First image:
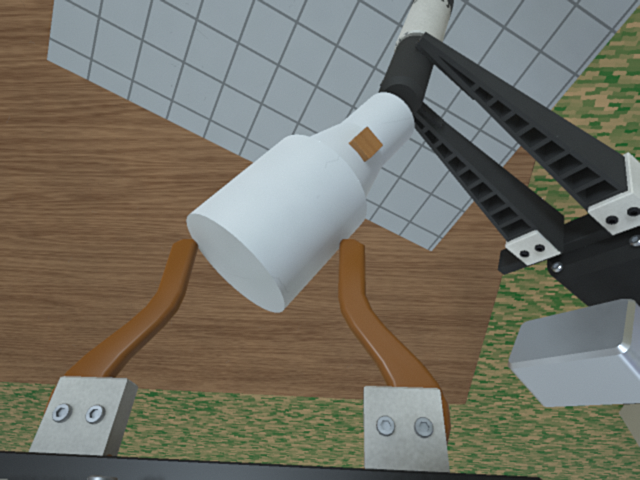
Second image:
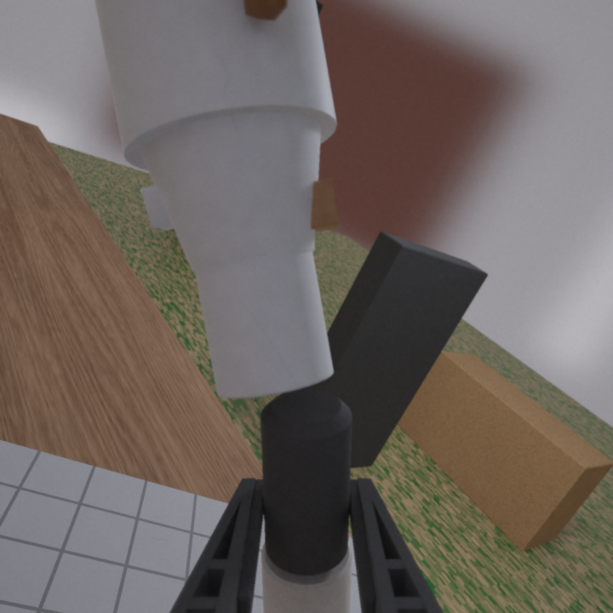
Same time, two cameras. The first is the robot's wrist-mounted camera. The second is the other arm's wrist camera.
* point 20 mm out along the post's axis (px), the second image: (305, 302)
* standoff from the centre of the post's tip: 5.1 mm
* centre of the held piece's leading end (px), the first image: (389, 118)

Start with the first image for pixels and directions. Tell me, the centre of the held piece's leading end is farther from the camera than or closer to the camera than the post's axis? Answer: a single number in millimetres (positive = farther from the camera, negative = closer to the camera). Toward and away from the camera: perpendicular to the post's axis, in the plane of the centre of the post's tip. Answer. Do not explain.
5.5

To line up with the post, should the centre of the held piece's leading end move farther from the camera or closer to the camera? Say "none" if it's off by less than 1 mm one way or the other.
closer
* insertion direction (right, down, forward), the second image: [0.00, 0.95, 0.33]
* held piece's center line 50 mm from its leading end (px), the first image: (306, 197)
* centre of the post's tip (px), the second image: (306, 404)
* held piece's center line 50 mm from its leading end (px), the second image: (226, 106)

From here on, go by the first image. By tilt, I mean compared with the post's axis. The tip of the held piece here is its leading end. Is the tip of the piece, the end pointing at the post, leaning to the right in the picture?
Yes

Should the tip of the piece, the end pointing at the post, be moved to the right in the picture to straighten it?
No
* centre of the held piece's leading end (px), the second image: (275, 383)
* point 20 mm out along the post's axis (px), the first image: (387, 133)
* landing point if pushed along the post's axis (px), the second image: (276, 408)
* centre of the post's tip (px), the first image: (399, 99)

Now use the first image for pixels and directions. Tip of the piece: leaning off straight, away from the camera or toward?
Toward

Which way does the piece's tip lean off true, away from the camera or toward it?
Toward
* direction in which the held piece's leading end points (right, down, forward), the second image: [0.17, 0.98, 0.04]
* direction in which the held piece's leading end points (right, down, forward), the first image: [0.61, -0.64, 0.46]
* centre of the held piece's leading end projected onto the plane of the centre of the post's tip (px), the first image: (392, 110)
